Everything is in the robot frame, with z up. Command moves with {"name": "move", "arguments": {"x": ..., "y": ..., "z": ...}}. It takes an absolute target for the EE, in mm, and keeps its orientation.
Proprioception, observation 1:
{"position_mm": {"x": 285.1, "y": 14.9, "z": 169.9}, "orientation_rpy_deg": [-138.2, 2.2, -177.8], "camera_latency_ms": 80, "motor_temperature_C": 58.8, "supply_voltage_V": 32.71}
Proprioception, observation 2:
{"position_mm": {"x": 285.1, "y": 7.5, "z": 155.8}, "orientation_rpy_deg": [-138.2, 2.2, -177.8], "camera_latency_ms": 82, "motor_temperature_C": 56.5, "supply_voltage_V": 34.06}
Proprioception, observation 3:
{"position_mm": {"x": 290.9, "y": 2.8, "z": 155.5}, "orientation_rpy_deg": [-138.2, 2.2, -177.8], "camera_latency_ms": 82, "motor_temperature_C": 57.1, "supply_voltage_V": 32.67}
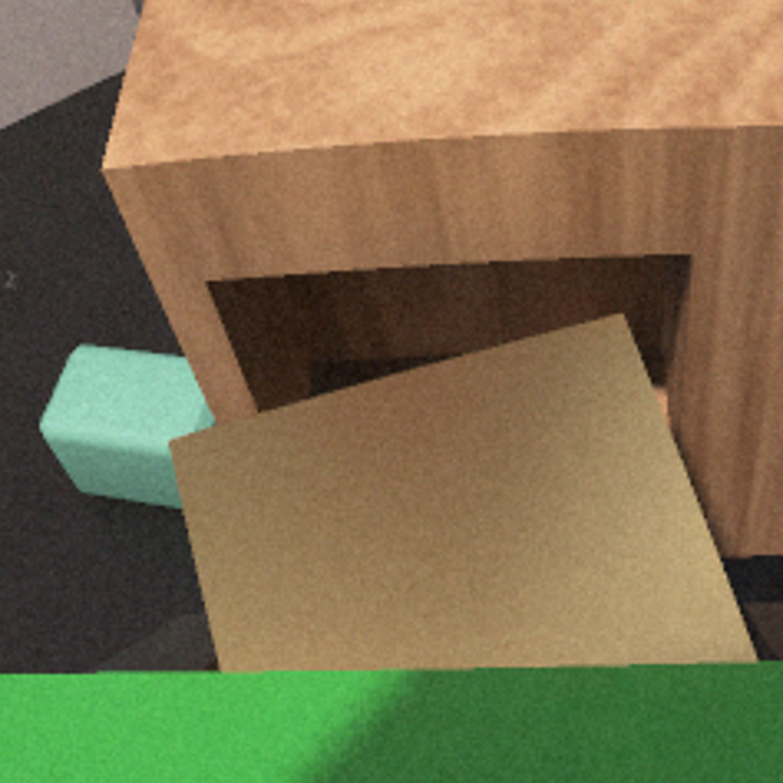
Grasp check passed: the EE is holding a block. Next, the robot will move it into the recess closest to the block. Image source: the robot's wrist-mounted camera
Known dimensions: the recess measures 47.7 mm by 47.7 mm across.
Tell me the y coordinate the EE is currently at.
2.8 mm

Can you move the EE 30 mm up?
{"name": "move", "arguments": {"x": 290.9, "y": 2.8, "z": 185.5}}
